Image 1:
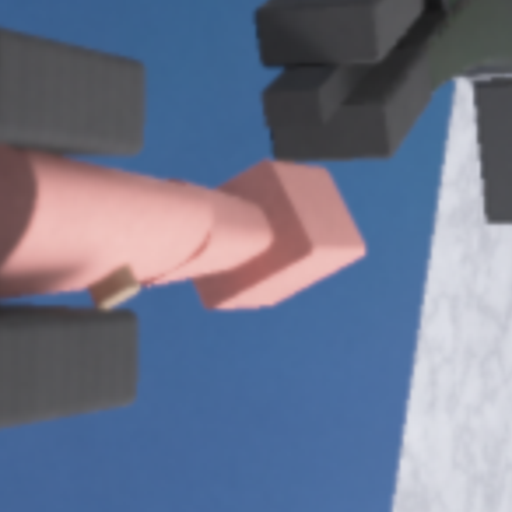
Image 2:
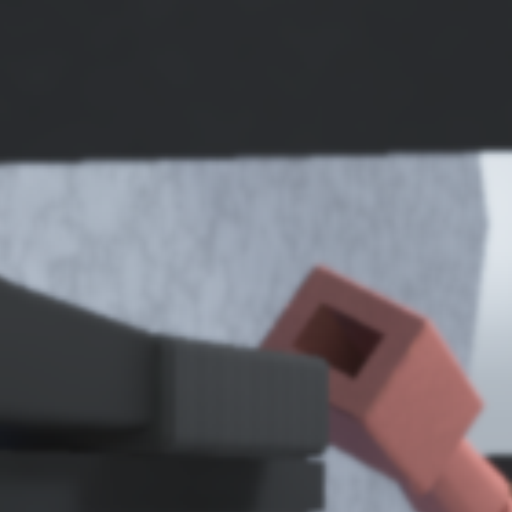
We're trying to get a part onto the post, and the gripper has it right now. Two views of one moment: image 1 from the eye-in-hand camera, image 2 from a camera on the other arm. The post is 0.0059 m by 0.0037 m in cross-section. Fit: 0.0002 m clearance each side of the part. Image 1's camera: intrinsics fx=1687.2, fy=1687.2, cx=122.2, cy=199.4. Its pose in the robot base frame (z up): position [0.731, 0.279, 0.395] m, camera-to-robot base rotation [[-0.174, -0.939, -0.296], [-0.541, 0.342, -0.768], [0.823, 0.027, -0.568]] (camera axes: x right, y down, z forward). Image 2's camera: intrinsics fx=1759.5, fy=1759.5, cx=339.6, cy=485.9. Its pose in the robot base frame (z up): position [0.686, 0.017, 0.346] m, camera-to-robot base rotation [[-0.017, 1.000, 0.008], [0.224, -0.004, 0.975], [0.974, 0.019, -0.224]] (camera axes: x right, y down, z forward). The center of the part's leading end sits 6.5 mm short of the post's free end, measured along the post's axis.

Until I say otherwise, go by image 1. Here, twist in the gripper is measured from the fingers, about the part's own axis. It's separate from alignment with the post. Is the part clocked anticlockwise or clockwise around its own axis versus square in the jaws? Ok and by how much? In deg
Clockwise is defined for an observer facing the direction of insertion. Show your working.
Across its leading end, its midline runs from (274, 194) to (317, 280)
Square in the fingers, that would run from (297, 188) to (294, 285)
So it's rolled about 29° anticlockwise
Final answer: Anticlockwise, 29°
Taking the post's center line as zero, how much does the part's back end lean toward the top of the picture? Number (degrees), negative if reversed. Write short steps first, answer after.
Leading end at (296, 236)
50 mm back along its center line: (48, 230)
If it were straight, that would be at (110, 488)
The difference has a component of 223.6 px toward the top of the picture
At about 12.67 px/mm, that's 223.6 / 12.67 = 17.6 mm
Its back end leans asin(17.6 / 50) = 21° that way, so its leading end points toward the bottom of the picture
Final answer: 21
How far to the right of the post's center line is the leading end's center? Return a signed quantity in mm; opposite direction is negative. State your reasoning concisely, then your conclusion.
Leading end at (296, 236), post at (291, 109)
Gap along the axis ≈ 6.5 mm
Pushed straight on, it lands at (313, 213)
Its miss has a component of 26.0 px to the right
Scale that way ≈ 9.83 px/mm
Offset = 26.0 / 9.83 = 2.6 mm
Final answer: 2.6
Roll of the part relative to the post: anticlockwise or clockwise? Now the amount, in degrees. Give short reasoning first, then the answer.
Across its leading end, its midline runs from (274, 194) to (317, 280)
Matched to the post, that would run from (295, 188) to (296, 285)
So it's rolled about 27° anticlockwise
Final answer: Anticlockwise, 27°
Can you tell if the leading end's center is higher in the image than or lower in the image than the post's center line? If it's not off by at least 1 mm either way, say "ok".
Lower
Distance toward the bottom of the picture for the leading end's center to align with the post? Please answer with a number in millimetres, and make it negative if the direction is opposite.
-10.7
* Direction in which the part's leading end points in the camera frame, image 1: [0.44, 0.03, 0.90]
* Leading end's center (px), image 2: (337, 340)
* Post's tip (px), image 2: (288, 486)
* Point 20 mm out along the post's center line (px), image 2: (398, 486)
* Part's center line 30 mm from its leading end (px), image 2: (452, 487)
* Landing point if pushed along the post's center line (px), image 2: (299, 333)
